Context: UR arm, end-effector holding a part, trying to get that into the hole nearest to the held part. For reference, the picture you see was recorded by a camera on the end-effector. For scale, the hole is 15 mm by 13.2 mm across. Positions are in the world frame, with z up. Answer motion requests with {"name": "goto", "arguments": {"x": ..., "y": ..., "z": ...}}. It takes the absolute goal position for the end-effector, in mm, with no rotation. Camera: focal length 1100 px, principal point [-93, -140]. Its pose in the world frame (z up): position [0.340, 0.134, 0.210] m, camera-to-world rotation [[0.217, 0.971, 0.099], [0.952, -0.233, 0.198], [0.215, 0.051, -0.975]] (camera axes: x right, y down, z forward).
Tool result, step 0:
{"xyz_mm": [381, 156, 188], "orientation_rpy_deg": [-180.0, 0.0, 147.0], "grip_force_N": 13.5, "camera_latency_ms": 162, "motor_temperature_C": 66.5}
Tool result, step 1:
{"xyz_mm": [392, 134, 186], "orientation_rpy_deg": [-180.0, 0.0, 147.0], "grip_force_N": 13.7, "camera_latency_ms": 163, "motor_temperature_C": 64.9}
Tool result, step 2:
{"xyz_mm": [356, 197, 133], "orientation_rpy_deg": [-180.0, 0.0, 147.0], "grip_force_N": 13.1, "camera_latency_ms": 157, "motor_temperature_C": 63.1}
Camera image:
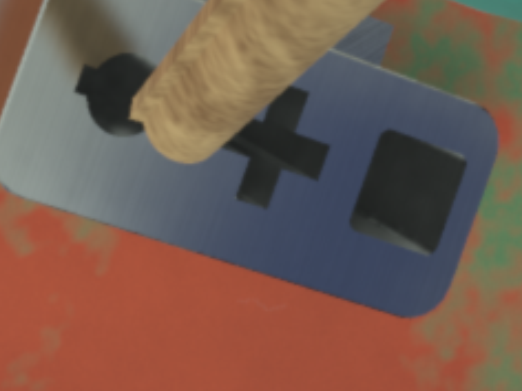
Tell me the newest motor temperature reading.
63.1 C
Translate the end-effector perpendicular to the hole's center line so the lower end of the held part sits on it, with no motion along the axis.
{"name": "goto", "arguments": {"x": 354, "y": 194, "z": 133}}
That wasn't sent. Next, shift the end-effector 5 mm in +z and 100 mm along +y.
{"name": "goto", "arguments": {"x": 356, "y": 297, "z": 138}}
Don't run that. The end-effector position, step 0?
[381, 156, 188]
